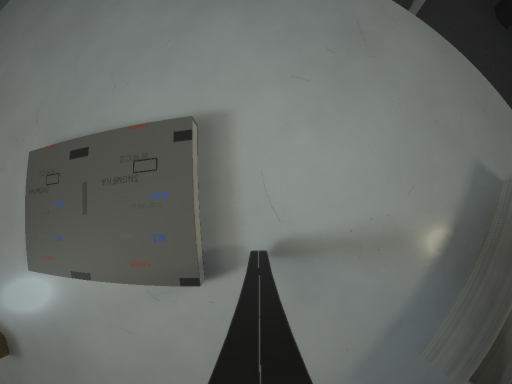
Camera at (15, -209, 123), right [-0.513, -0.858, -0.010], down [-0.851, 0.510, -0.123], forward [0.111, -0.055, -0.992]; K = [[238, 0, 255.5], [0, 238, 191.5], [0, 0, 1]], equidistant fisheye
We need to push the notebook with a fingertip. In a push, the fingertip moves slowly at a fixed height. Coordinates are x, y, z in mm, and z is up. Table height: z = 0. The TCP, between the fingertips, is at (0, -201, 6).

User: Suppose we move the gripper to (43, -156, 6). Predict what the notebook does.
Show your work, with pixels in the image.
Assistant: The push goes from (258, 255) to (145, 224).
In the image, it goes mostly left.
The center of mass is at (91, 206).
The push's line passes through the center of mass.
Pushing left, through the center of mass, slides it with almost no turn.
Answer: It slides along with almost no turn.
